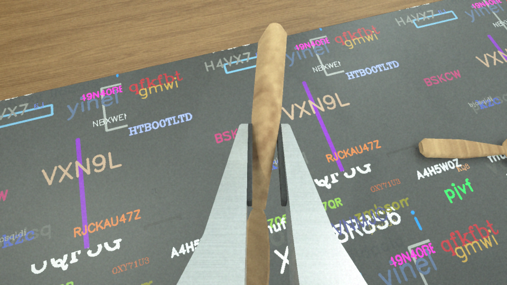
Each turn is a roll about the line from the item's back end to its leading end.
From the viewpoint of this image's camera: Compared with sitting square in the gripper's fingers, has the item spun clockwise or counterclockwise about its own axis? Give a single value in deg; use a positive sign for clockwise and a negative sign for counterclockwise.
17

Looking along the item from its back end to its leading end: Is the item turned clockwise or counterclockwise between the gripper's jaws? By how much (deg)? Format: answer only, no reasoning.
clockwise, 17°
